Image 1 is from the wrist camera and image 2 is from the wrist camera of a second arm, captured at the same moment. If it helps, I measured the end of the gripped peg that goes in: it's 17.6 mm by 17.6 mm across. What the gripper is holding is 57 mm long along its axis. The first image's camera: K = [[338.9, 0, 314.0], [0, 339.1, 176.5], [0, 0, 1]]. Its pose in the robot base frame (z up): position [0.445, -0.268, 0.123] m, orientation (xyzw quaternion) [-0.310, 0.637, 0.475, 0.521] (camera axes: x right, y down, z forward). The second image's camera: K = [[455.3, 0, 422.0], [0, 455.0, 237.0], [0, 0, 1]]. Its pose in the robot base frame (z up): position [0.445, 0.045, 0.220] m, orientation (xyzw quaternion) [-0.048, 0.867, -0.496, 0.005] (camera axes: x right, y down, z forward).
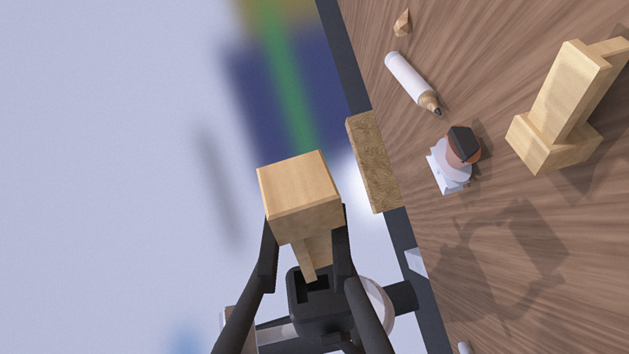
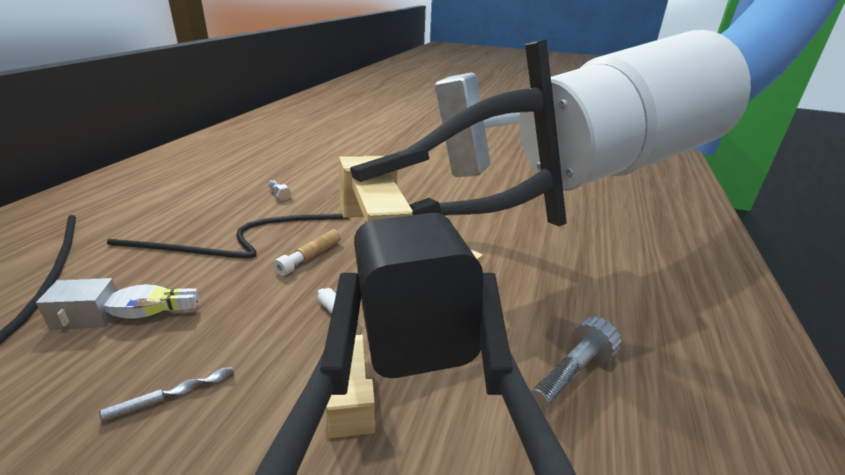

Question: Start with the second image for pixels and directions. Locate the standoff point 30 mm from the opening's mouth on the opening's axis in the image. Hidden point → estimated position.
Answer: [383, 221]
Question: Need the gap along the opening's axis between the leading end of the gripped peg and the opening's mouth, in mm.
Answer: 31.0 mm
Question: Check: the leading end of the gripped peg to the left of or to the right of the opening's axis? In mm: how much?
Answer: right, 0.9 mm
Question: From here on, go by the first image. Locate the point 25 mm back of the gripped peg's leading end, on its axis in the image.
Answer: [311, 231]
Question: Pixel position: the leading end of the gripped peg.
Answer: [320, 261]
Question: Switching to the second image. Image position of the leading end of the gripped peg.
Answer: [389, 233]
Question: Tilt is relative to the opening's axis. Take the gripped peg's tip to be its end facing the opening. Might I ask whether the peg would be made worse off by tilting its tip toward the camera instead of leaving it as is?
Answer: No
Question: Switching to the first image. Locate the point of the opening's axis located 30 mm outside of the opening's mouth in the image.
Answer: [307, 259]
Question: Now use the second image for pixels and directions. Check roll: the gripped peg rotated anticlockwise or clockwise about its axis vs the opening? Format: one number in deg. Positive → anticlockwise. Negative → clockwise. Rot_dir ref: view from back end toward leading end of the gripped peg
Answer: +6.6
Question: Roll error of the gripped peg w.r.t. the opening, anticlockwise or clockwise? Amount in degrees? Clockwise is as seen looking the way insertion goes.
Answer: anticlockwise, 6.6°
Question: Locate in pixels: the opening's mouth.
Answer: [395, 255]
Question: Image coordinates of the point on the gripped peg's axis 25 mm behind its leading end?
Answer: [376, 206]
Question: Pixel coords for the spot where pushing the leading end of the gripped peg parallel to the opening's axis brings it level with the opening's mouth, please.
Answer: [403, 270]
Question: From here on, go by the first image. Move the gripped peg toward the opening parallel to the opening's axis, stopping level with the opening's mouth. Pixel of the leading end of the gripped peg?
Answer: [323, 286]
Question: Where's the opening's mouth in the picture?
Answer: [312, 284]
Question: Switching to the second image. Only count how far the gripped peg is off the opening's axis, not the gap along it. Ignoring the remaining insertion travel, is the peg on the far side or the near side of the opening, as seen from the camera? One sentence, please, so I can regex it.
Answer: It is on the far side.
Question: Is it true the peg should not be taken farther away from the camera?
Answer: Yes
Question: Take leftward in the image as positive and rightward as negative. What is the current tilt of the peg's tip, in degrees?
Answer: -2.8°
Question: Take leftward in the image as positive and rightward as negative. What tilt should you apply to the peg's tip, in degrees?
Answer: 2.8°
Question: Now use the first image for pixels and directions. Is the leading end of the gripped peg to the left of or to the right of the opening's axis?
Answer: right
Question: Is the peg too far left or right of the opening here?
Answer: right
